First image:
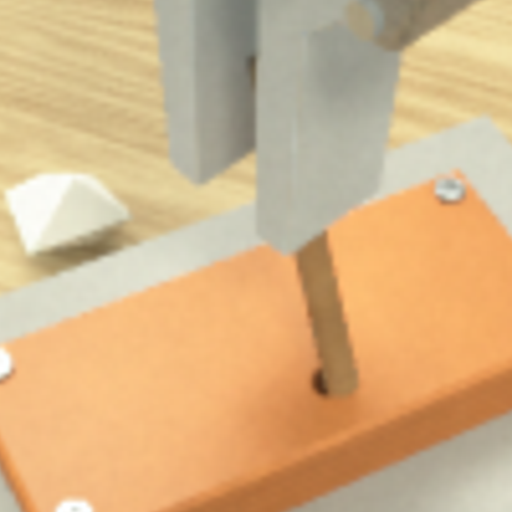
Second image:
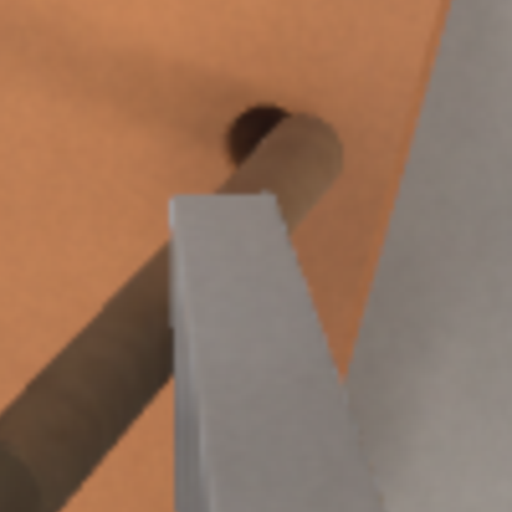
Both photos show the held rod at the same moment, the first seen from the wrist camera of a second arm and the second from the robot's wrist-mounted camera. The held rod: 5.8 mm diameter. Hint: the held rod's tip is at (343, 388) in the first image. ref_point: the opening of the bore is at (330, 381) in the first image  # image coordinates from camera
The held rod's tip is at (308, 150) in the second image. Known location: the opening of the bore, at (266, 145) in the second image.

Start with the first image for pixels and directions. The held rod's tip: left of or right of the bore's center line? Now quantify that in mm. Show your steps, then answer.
Tip at (343, 388), bore at (330, 381)
Gap along the axis ≈ 1.1 mm
Pushed straight in, it lands at (343, 392)
Its miss has a component of 13.9 px right
Scale that way ≈ 5.94 px/mm
Offset = 13.9 / 5.94 = 2.3 mm
Answer: right, 2.3 mm
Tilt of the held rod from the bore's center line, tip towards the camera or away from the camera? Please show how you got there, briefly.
If it were straight, the held rod would be seen about 36° from end-on
It's seen about 55° from end-on
Its back end leans 55 - 36 = 19° away from the camera, so its tip points towards the camera
Answer: towards
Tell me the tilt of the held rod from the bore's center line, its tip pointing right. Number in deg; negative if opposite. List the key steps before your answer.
Tip at (343, 388)
20 mm back along its center line: (319, 286)
If it were straight, that would be at (348, 311)
The difference has a component of 30.0 px left
At about 6.4 px/mm, that's 30.0 / 6.4 = 4.7 mm
Its back end leans asin(4.7 / 20) = 14° that way, so its tip points right
Answer: 14
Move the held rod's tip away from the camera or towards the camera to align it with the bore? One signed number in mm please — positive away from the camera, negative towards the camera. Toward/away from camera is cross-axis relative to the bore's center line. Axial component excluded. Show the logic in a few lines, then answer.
The first image: tip at (343, 388), bore at (330, 381)
The second image: tip at (308, 150), bore at (266, 145)
Let g be the gap along the axis, d the offset away from the first image's camera, and s the offset to the right in the first image
s ≈ 2.3 mm
In the first image it looks -1.0 mm out along the axis: 0.59 g + 0.8 d - 0.01 s = -1.0
In the second image it looks 0.9 mm out along the axis: 0.39 g - 0.78 d - 0.49 s = 0.9
Solving: g = 1.1 mm, d = -2.0 mm
Answer: 2.0
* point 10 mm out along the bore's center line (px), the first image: (331, 344)
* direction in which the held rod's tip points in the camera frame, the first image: [0.18, 0.75, 0.64]
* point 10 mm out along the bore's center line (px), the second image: (278, 201)
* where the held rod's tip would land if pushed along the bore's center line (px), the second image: (307, 144)
